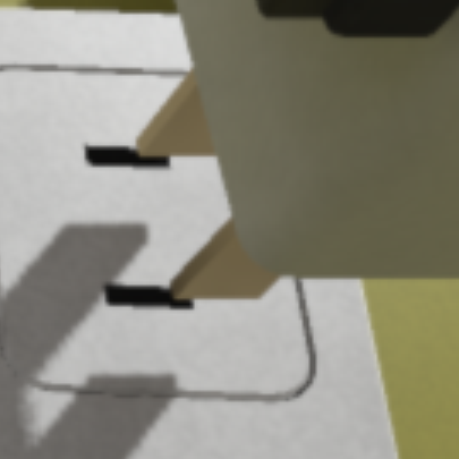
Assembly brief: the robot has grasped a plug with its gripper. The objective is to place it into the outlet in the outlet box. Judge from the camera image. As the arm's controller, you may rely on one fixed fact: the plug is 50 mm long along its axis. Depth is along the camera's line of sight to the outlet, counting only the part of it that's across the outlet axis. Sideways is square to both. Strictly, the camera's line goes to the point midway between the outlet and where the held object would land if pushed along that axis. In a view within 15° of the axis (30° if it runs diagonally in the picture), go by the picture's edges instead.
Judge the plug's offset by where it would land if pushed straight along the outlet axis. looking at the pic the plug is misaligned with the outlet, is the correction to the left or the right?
to the left
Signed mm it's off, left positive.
-2.8 mm
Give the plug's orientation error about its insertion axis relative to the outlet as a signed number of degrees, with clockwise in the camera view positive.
-3°
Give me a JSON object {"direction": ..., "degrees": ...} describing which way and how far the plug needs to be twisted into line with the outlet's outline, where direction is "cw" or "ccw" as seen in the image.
{"direction": "cw", "degrees": 3}
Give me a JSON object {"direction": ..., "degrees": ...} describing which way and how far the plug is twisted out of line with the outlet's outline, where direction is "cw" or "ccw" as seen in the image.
{"direction": "ccw", "degrees": 3}
